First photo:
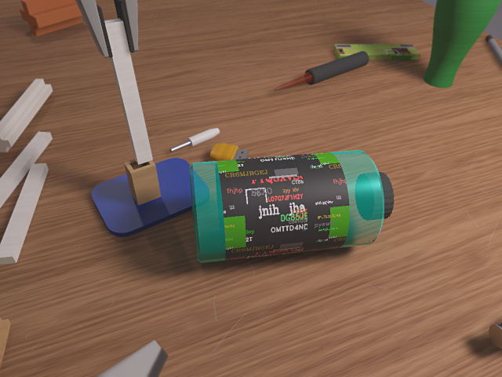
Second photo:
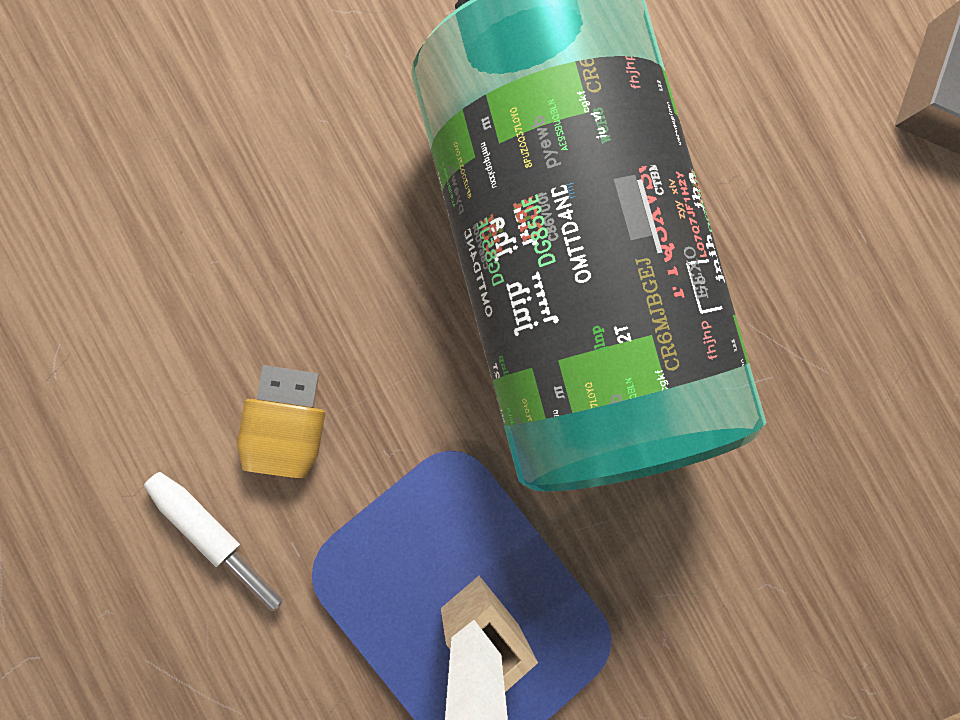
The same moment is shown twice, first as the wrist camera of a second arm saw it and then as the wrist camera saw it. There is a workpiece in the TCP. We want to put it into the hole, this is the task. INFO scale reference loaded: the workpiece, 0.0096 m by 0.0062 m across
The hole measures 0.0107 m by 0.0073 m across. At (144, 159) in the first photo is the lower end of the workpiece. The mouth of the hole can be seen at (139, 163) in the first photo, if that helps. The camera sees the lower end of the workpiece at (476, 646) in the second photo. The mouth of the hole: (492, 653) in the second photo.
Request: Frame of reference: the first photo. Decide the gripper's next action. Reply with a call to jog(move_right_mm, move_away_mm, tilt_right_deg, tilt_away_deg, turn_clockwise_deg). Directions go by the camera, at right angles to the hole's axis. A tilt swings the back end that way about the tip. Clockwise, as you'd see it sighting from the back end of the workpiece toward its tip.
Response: jog(-3.2, -2.5, 2, -6, -1)
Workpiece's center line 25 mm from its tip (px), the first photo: (136, 125)
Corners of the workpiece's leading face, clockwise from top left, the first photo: (135, 160), (149, 155), (152, 159), (138, 164)
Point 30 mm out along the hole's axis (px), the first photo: (131, 124)
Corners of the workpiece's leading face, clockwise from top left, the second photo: (451, 637), (474, 619), (501, 654), (478, 672)
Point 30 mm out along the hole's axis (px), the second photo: (512, 713)
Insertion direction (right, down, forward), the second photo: [-0.10, 0.08, 0.99]
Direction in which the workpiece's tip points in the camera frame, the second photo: [-0.01, 0.01, 1.00]
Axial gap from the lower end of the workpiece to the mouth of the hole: 0.5 mm
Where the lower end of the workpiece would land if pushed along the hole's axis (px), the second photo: (476, 645)
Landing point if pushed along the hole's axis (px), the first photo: (144, 160)
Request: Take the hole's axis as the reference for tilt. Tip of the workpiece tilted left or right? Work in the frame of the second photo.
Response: Right
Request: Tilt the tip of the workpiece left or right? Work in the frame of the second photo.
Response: Left
